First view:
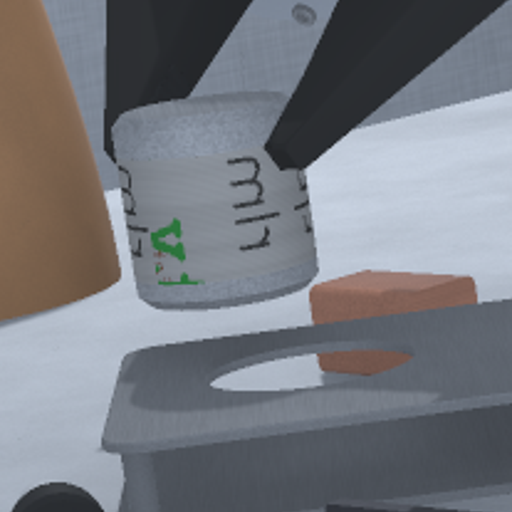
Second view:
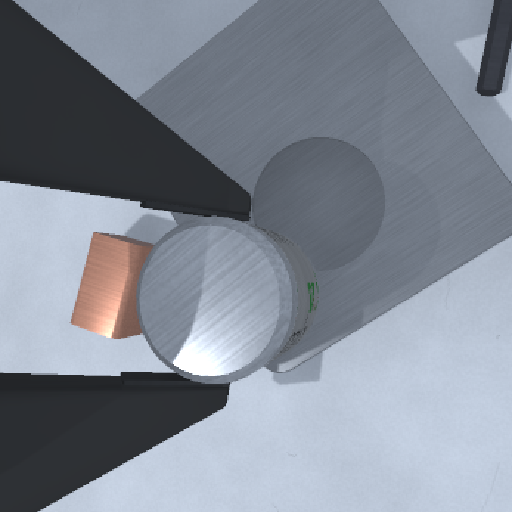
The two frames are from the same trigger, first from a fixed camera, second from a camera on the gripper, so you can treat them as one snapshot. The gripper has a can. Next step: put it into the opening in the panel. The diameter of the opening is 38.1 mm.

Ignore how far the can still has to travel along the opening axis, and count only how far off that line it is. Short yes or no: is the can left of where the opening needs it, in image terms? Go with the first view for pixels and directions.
Yes
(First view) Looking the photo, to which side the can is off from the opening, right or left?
Left
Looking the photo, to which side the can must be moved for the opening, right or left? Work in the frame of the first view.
Right
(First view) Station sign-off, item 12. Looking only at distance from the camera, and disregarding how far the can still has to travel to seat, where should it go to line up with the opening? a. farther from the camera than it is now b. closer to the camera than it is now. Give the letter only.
b
